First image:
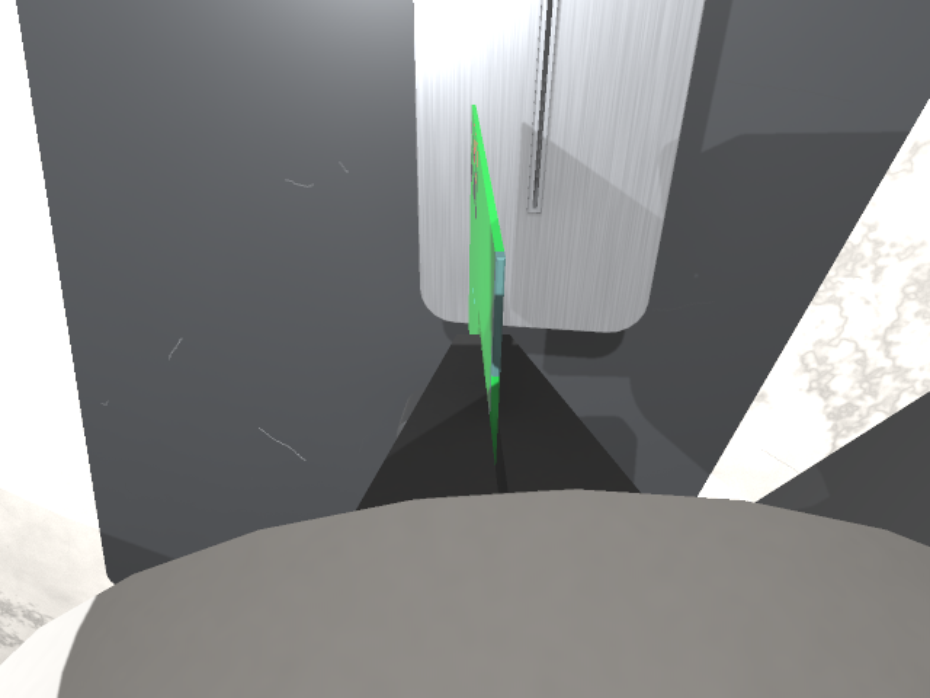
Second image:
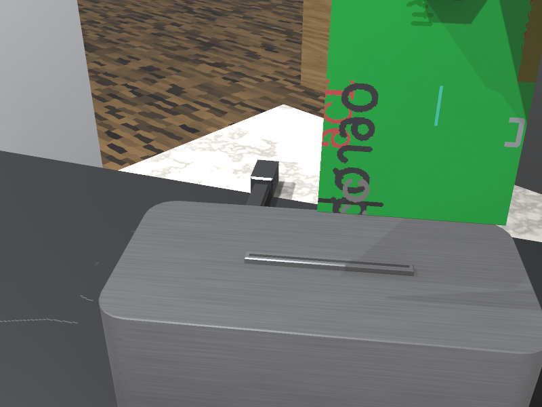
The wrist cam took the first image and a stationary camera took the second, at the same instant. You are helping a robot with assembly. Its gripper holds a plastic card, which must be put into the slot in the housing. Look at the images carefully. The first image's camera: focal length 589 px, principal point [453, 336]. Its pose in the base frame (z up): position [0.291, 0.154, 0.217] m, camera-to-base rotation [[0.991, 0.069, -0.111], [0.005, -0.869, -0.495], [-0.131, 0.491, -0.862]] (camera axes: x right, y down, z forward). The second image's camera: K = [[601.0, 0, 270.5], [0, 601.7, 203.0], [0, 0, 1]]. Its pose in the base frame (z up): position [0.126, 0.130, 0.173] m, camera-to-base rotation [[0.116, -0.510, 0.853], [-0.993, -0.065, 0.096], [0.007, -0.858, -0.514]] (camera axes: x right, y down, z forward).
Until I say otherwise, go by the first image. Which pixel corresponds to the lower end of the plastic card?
[471, 223]
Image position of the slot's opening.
[542, 107]
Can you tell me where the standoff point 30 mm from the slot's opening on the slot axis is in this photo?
[542, 128]
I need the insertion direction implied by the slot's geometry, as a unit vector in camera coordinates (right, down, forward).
[0.13, -0.49, 0.86]
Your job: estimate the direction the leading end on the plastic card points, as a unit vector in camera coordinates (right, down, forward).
[0.00, -0.50, 0.86]
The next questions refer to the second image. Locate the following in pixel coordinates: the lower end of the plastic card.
[410, 218]
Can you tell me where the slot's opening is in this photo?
[328, 260]
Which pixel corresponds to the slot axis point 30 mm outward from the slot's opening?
[333, 183]
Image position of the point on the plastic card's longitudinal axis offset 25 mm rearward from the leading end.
[421, 135]
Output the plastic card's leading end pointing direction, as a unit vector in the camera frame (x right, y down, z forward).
[-0.03, 0.92, 0.40]
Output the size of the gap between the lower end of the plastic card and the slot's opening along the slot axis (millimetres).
28
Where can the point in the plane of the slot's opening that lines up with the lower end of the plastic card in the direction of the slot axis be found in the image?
[398, 294]
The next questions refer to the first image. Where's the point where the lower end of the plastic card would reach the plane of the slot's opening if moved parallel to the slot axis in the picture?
[482, 190]
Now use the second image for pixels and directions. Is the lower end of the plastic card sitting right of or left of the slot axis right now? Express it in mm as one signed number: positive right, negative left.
+24
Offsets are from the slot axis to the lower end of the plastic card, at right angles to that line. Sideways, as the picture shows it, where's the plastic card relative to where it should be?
Too far right
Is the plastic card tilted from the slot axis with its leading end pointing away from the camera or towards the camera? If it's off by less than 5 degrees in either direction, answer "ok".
Towards
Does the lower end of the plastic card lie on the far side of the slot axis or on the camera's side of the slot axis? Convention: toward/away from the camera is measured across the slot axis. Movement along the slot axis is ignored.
Camera's side
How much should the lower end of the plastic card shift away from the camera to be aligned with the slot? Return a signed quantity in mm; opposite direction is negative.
+13
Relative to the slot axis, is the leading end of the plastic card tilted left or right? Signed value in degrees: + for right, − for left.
0.0
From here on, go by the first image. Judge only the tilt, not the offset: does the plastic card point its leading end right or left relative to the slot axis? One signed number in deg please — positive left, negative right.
+7.5
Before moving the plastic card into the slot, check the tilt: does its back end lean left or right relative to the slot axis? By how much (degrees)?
7.5 degrees right
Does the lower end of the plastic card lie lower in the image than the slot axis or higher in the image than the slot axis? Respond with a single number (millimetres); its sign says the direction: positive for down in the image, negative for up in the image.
+23
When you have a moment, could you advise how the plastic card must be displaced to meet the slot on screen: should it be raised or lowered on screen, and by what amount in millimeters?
Raised, 23 mm
